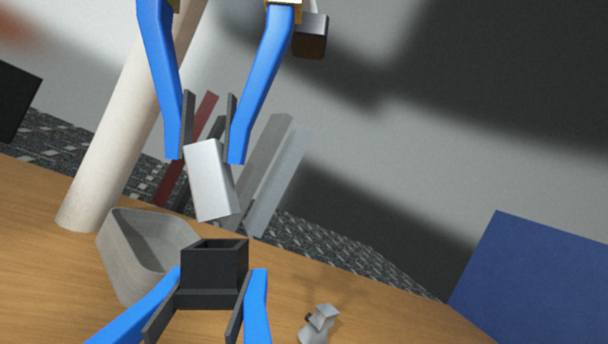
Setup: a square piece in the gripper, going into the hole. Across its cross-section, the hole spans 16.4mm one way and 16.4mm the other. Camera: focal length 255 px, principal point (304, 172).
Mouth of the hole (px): (218, 243)
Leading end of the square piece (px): (220, 217)
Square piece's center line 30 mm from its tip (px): (207, 157)
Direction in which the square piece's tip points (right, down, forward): [0.24, 0.97, -0.10]
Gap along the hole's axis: 1.07 cm
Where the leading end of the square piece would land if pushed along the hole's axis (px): (220, 240)
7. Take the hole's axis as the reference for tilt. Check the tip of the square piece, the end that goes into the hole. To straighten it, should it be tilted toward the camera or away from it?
Away from it
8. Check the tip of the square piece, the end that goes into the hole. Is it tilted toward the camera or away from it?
Toward the camera
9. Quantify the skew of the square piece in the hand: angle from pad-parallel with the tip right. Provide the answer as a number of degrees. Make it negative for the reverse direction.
19
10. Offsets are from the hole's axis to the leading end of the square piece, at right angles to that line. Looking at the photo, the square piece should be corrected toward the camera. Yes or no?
Yes
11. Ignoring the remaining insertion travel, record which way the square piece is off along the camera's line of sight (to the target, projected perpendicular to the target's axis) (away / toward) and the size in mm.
Away, 6.3 mm
